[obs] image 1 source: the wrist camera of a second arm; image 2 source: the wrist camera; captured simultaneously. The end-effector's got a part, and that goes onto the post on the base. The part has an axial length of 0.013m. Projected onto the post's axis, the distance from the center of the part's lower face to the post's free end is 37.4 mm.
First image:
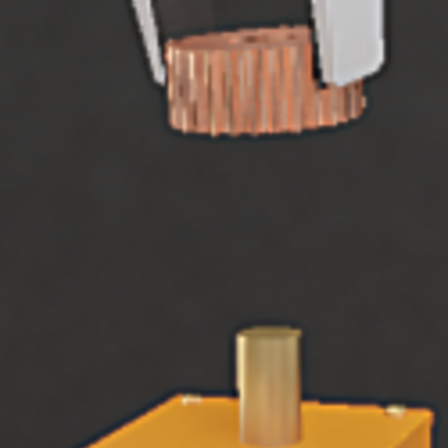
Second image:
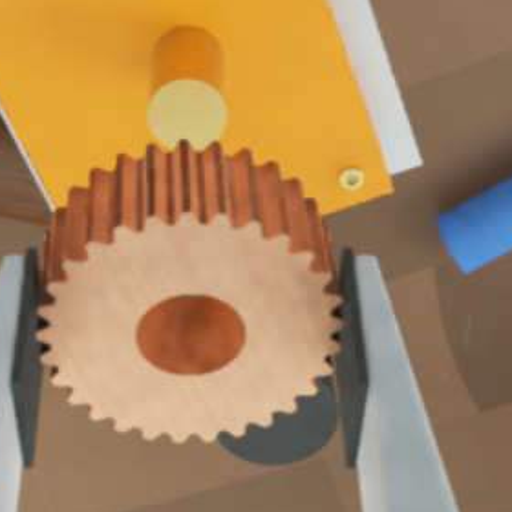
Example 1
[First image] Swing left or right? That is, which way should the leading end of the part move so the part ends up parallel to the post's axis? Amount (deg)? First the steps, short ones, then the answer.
Leading end at (267, 117)
10 mm back along its center line: (263, 57)
If it were straight, that would be at (266, 56)
The difference has a component of 2.8 px left
At about 5.93 px/mm, that's 2.8 / 5.93 = 0.5 mm
Its tail end leans asin(0.5 / 10) = 3° that way, so its leading end points right
Answer: 3° left

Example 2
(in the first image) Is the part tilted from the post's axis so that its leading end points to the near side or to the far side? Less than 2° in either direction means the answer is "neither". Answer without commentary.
Far side
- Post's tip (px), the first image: (269, 333)
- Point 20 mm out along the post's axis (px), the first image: (267, 219)
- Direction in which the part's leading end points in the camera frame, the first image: [0.07, 0.93, 0.35]
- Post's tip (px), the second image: (187, 115)
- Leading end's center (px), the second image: (187, 259)
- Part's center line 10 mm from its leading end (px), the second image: (189, 317)
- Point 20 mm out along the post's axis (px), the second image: (187, 185)
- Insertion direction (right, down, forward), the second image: [0.00, -0.53, 0.85]
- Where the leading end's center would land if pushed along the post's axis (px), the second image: (187, 114)
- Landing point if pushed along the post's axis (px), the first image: (270, 333)
